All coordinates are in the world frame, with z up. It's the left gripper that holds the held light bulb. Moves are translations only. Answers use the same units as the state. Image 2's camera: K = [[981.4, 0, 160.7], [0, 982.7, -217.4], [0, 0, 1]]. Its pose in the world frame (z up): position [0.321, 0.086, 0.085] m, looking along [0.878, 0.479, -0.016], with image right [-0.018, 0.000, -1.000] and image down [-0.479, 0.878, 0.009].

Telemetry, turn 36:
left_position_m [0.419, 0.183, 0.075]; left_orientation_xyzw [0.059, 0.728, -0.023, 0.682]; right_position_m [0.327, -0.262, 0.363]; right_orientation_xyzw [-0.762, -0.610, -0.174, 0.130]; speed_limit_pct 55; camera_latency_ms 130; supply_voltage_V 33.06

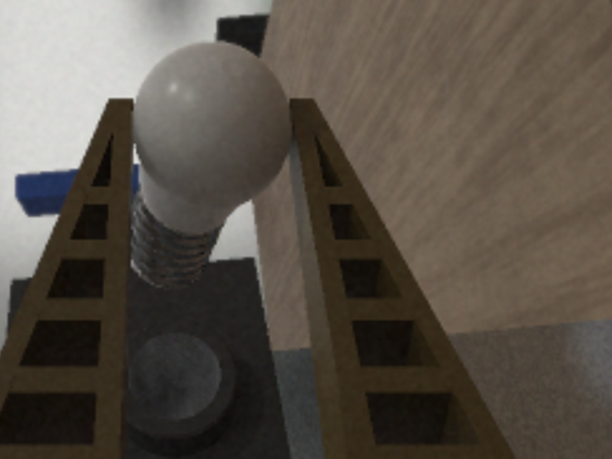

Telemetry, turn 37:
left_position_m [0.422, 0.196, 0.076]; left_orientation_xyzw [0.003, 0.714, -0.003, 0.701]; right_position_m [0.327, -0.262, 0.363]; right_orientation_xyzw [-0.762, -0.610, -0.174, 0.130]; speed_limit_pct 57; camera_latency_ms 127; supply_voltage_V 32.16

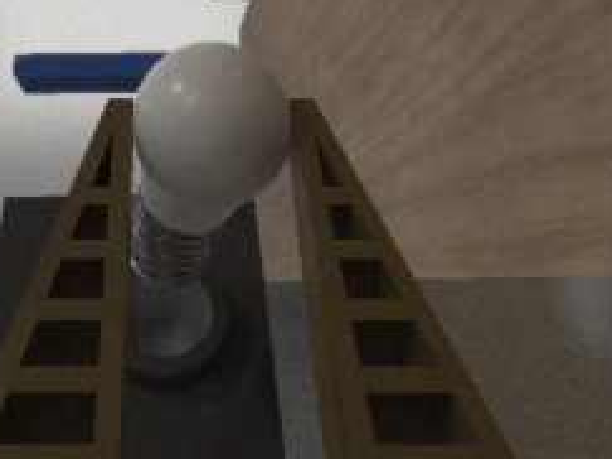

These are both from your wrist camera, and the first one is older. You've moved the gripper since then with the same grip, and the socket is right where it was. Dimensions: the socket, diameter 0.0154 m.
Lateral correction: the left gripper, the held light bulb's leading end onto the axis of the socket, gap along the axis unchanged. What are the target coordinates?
[0.422, 0.196, 0.076]
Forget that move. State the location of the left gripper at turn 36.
[0.419, 0.183, 0.075]
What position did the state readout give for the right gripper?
[0.327, -0.262, 0.363]
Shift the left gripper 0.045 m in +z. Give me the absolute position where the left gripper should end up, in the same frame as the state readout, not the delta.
[0.422, 0.196, 0.121]
